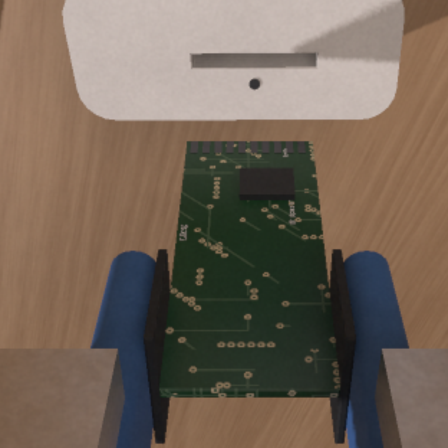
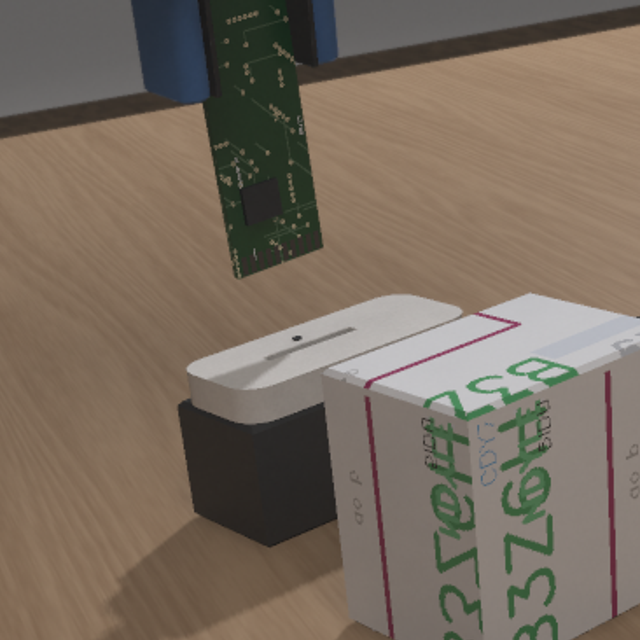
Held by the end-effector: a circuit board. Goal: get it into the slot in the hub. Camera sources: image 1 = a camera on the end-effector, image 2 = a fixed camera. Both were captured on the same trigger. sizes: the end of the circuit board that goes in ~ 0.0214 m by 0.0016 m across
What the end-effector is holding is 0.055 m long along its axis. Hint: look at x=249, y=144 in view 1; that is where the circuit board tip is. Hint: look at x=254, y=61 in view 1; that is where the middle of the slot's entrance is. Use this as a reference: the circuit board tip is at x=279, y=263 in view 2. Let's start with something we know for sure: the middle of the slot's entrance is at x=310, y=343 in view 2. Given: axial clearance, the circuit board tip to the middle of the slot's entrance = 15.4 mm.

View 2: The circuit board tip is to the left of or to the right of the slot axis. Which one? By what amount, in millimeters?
4.2 mm left
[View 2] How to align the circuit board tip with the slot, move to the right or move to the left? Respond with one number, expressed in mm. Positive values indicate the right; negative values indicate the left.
+4.2
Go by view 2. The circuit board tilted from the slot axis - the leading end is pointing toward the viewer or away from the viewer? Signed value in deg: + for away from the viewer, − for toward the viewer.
+2
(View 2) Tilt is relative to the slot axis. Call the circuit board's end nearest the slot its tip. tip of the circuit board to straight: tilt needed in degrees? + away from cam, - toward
-2°
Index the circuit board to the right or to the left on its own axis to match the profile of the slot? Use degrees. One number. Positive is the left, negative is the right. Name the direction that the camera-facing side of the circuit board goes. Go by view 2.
-2
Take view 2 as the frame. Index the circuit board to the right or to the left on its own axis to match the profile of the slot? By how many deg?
2° right
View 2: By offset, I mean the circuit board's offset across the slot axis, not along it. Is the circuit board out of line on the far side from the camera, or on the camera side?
On the far side from the camera, 6.3 mm.
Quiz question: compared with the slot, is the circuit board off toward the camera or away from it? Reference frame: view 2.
Away from it
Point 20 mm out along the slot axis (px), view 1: x=247, y=118
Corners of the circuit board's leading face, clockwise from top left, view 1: x=187, y=140, x=312, y=140, x=312, y=148, x=187, y=148
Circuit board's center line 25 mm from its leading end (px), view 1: x=249, y=235
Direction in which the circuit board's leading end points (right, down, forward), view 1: [0.00, -0.69, 0.72]
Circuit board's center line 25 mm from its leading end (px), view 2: x=258, y=139
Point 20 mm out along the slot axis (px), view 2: x=298, y=246
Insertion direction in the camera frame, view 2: [0.11, 0.87, 0.49]
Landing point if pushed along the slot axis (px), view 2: x=288, y=336
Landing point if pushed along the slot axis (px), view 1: x=254, y=99
